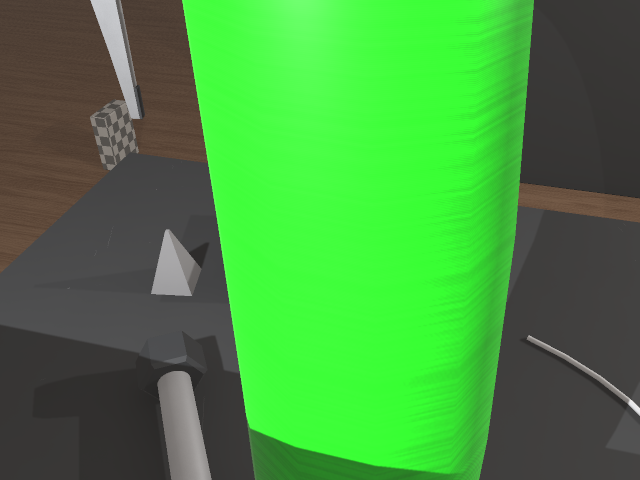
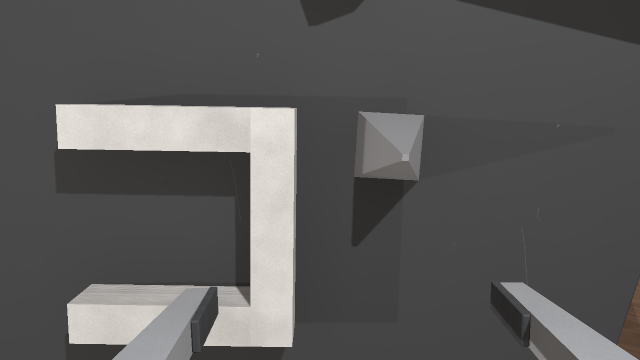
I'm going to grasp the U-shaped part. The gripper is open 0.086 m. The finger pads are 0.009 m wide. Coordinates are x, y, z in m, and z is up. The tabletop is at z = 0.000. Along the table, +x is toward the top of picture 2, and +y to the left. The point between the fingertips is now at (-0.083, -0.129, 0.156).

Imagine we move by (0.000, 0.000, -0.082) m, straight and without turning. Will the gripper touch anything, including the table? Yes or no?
No

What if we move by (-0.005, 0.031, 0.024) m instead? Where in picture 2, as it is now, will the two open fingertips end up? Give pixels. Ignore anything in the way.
(87, 350) and (403, 344)

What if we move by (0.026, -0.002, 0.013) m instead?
(213, 230) and (514, 225)
